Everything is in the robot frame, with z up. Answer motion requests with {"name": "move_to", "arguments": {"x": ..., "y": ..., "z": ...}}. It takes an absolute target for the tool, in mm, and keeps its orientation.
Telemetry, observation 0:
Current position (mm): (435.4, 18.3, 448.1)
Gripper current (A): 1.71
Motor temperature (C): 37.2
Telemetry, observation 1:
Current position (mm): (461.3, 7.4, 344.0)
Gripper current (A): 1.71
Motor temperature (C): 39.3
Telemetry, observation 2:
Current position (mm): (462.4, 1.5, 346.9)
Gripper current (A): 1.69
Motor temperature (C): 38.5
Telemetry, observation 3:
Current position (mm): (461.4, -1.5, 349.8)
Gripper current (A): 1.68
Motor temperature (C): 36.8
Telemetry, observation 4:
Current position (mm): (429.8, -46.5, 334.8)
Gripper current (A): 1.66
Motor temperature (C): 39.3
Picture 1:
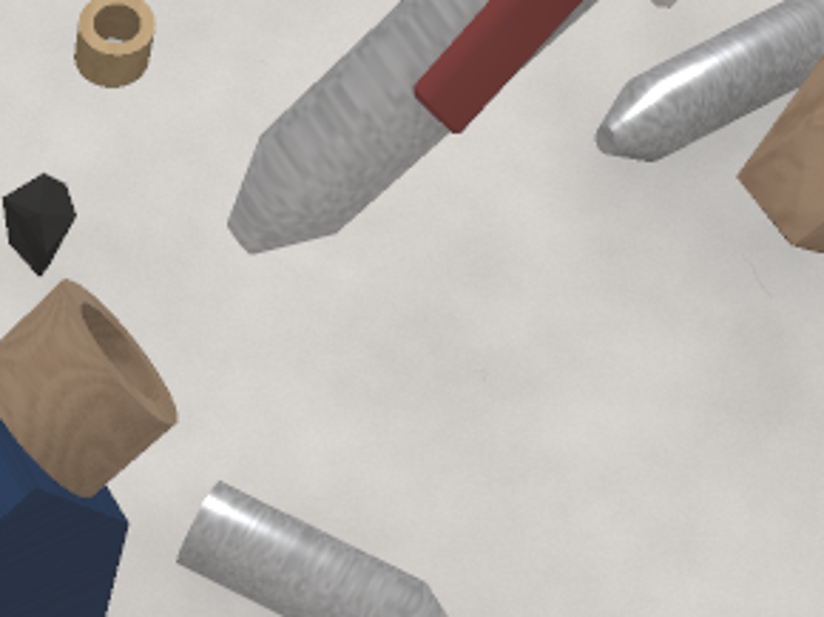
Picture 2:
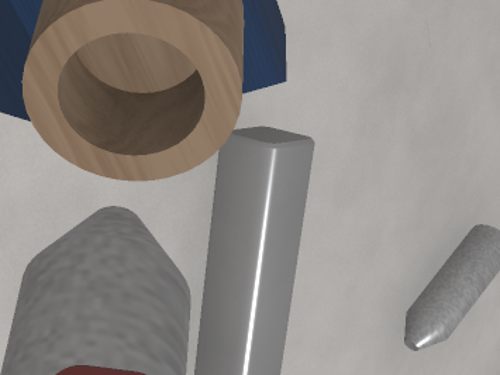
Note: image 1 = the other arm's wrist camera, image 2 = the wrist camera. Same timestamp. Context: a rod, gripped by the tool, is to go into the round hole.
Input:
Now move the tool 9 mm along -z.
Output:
{"name": "move_to", "arguments": {"x": 429.8, "y": -46.5, "z": 325.8}}
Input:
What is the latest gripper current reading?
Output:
1.66 A
